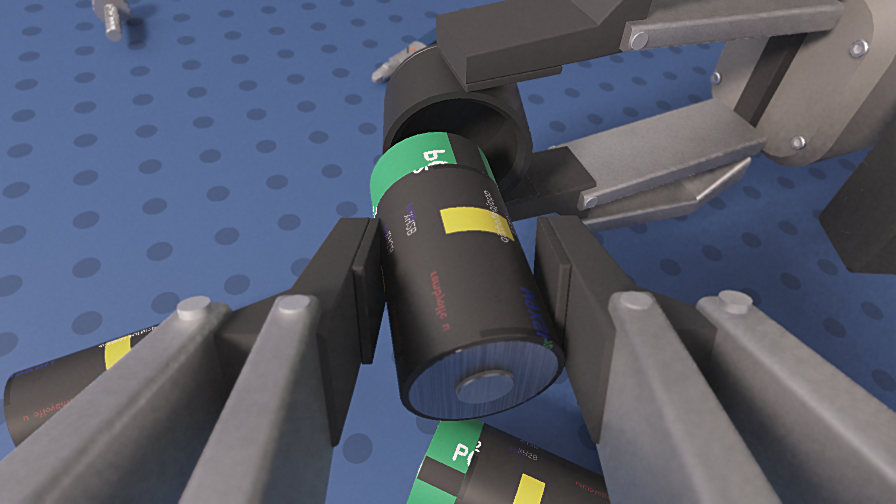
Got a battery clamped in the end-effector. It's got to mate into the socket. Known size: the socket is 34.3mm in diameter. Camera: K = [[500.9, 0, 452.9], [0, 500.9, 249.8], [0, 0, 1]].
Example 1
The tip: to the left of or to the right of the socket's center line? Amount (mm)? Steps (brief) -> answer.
Tip at (430, 182), socket at (458, 158)
Gap along the axis ≈ 7.2 mm
Pushed straight in, it lands at (429, 165)
Its miss has a component of 28.9 px to the left
Scale that way ≈ 3.55 px/mm
Offset = 28.9 / 3.55 = 8.1 mm
Answer: Left, 8.1 mm
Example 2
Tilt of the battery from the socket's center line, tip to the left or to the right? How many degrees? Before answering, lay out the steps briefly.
Tip at (430, 182)
50 mm back along its center line: (471, 336)
If it were straight, that would be at (439, 342)
The difference has a component of 32.4 px to the right
At about 4.79 px/mm, that's 32.4 / 4.79 = 6.8 mm
Its back end leans asin(6.8 / 50) = 8° that way, so its tip points to the left
Answer: Left, 8 deg
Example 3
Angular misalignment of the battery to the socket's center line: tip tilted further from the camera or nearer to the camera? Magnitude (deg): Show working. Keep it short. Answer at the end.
If it were straight, the battery would be seen about 42° from end-on
It's seen about 41° from end-on
Its back end leans 42 - 41 = 1° nearer to the camera, so its tip points further from the camera
Answer: Further, 1 deg
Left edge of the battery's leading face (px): (370, 192)
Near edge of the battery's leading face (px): (424, 132)
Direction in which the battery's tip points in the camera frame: [-0.20, -0.73, 0.65]
